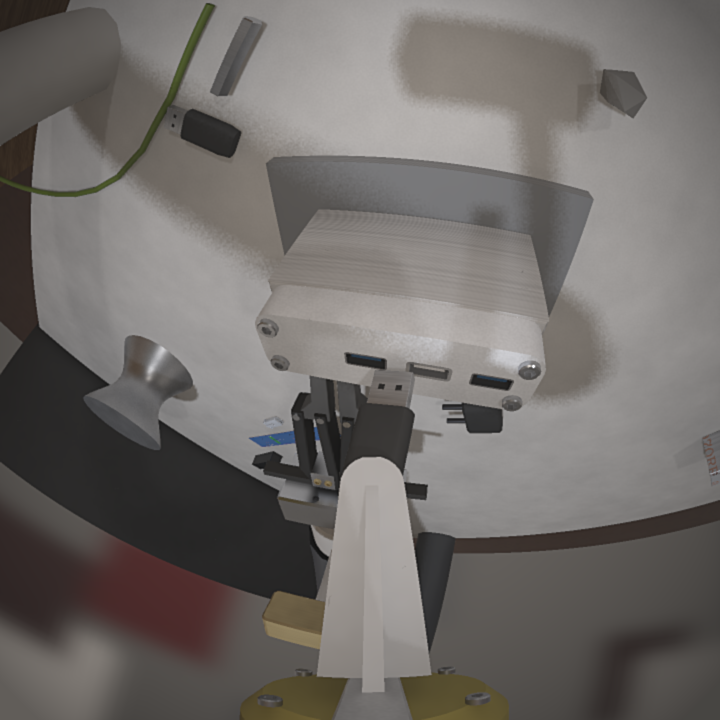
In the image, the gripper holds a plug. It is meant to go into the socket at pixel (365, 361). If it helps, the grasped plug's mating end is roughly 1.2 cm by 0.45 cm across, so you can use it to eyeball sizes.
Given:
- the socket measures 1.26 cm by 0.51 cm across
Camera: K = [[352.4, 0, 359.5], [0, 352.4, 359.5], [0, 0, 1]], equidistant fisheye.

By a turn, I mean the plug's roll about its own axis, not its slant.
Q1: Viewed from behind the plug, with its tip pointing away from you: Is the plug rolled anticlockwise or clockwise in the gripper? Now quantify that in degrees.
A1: 12° anticlockwise

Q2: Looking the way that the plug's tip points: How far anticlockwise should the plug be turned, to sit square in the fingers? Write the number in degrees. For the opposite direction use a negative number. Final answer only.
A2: -12

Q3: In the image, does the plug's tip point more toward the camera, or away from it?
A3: away

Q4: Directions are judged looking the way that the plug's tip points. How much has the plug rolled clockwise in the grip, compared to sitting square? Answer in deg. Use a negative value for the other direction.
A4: -12
